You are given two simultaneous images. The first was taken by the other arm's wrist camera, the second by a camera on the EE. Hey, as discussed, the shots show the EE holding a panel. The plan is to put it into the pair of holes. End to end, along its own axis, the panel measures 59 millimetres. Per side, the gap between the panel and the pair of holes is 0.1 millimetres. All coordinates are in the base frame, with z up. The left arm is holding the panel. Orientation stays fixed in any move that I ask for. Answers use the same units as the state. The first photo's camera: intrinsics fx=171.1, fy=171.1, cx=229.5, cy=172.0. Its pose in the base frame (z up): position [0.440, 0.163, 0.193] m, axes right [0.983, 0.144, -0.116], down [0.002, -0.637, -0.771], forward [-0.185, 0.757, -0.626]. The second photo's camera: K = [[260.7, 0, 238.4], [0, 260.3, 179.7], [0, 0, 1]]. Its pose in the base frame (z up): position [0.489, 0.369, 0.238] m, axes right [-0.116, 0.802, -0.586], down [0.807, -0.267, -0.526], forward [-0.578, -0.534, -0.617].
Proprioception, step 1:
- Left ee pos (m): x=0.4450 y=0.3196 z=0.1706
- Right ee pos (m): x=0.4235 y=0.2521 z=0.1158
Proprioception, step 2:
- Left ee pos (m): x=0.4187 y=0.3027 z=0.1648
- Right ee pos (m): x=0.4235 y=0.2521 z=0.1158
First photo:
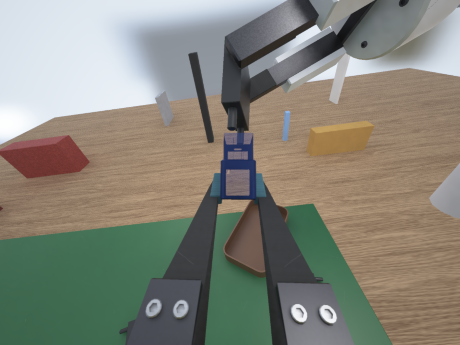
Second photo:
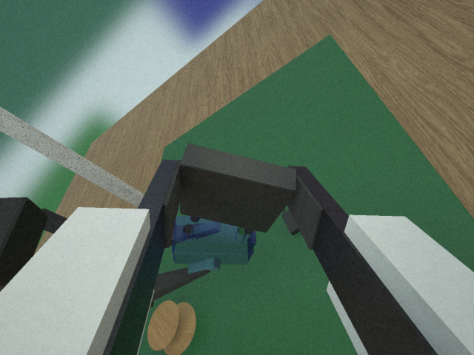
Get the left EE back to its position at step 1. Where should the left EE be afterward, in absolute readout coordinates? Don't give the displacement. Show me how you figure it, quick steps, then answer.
Now at x=0.4187 y=0.3027 z=0.1648
Move by x=0.0263 y=0.0169 z=0.0058
x: 0.4187 + 0.0263 = 0.4450
y: 0.3027 + 0.0169 = 0.3196
z: 0.1648 + 0.0058 = 0.1706
So: x=0.4450 y=0.3196 z=0.1706
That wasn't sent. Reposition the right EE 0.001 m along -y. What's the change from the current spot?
x=0.0000 y=-0.0010 z=0.0000
